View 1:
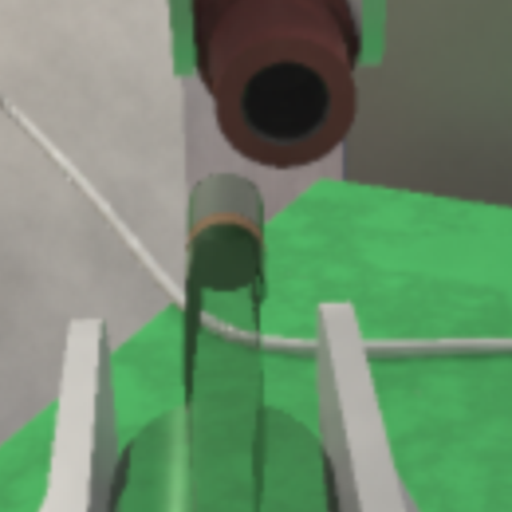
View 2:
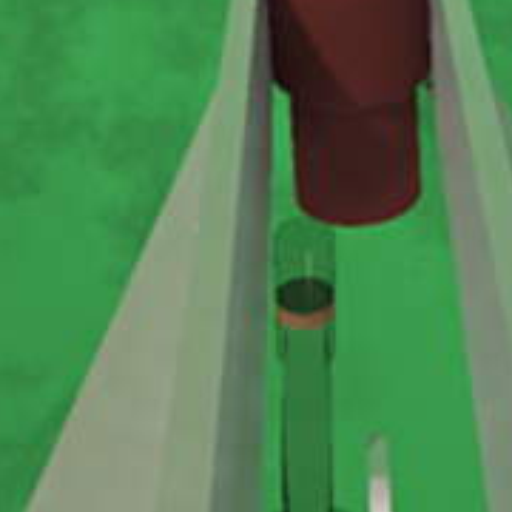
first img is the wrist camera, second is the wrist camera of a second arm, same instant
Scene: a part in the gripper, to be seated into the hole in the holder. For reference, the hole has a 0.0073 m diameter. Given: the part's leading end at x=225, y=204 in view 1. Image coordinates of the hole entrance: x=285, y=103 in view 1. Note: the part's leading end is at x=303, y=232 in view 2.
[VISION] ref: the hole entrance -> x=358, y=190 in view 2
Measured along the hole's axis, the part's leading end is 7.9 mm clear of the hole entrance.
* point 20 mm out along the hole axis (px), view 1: x=303, y=203
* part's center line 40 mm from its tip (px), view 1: x=224, y=484
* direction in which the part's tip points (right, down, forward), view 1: [-0.03, -0.41, 0.91]
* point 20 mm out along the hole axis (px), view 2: x=367, y=365
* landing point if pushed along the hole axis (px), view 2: x=299, y=164
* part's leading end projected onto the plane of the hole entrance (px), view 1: x=222, y=166
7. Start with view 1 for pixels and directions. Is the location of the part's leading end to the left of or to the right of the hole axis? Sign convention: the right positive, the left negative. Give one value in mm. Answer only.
-6.3
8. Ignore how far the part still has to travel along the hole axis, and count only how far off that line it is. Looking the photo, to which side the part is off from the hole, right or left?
Left
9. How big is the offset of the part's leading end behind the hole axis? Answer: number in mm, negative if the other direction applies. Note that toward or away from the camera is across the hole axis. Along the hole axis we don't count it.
5.3
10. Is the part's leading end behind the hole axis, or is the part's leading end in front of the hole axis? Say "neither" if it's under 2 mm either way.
behind
